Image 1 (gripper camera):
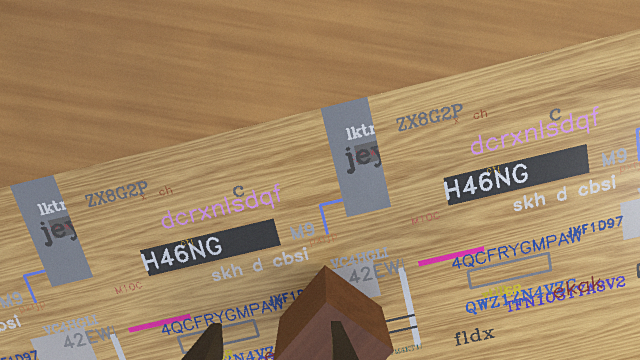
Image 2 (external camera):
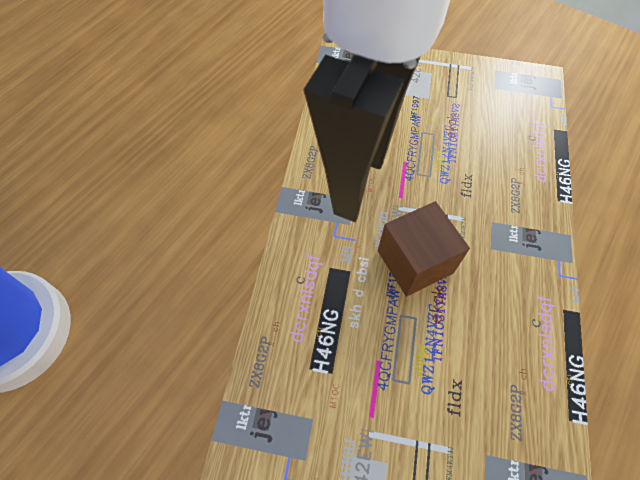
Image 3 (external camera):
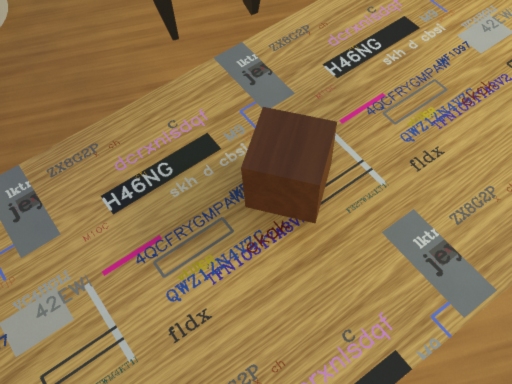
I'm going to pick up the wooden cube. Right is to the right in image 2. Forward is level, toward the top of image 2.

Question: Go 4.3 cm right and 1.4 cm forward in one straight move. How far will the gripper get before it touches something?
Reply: All the way
